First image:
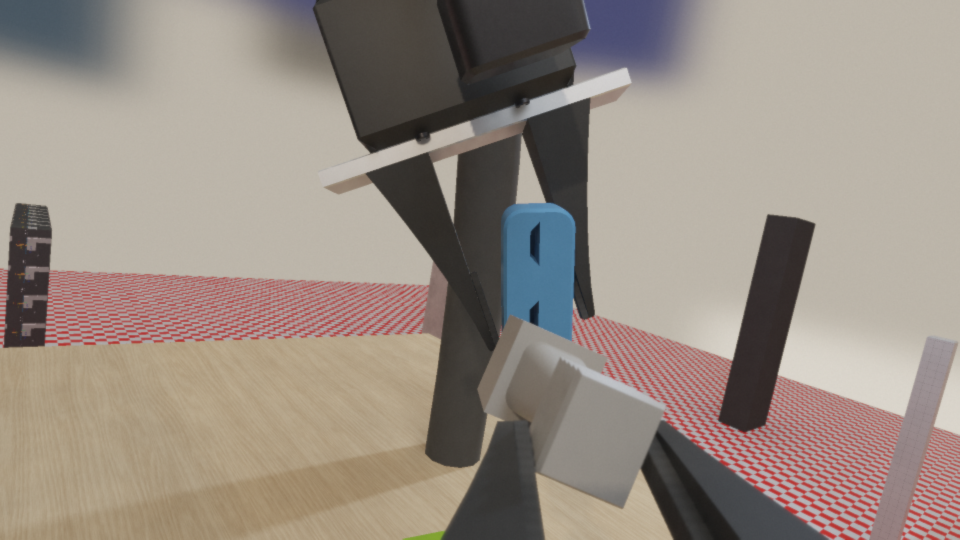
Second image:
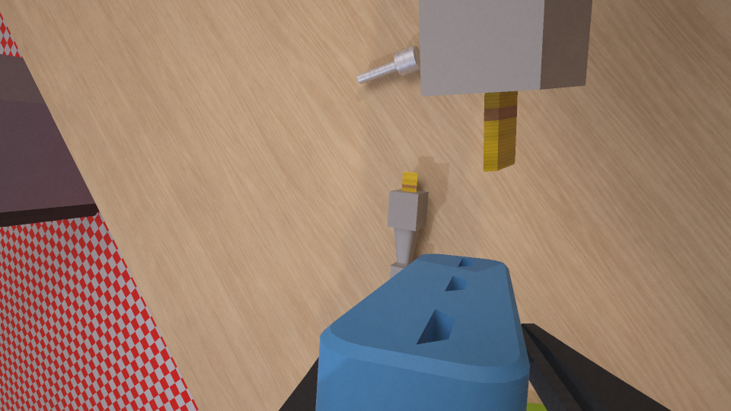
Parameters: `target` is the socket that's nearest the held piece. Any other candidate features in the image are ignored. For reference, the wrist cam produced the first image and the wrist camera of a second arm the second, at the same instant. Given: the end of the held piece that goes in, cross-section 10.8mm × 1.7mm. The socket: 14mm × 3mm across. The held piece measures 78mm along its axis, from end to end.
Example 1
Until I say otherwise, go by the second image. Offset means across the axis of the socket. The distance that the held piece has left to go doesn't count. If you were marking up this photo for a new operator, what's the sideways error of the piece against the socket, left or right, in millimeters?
Right, 6.0 mm
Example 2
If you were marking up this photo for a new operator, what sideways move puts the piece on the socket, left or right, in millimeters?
Left, 6.0 mm
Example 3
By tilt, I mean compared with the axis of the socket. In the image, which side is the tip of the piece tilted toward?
Right
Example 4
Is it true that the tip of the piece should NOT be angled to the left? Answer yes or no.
no
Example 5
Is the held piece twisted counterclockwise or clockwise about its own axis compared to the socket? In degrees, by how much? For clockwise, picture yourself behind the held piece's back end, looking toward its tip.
Clockwise, 25.2°
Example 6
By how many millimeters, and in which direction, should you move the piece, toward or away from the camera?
3.9 mm toward the camera
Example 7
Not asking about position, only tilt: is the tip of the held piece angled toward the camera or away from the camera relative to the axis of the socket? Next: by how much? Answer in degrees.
Away, 14.8°
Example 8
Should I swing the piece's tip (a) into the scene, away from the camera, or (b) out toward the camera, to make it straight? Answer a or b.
b
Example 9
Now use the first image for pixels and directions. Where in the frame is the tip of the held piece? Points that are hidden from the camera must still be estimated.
(521, 359)
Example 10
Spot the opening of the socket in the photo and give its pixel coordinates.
(534, 321)
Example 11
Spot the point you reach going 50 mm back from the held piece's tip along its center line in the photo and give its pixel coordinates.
(558, 396)
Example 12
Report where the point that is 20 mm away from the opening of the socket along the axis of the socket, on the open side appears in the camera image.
(542, 344)
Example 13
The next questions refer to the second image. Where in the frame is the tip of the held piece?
(501, 167)
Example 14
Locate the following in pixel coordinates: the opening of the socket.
(457, 283)
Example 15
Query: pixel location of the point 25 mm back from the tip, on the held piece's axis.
(506, 14)
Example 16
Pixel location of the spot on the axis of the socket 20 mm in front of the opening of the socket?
(466, 170)
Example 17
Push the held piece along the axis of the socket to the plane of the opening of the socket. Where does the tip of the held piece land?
(492, 283)
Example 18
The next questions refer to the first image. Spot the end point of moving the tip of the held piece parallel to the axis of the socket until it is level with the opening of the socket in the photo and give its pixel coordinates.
(515, 333)
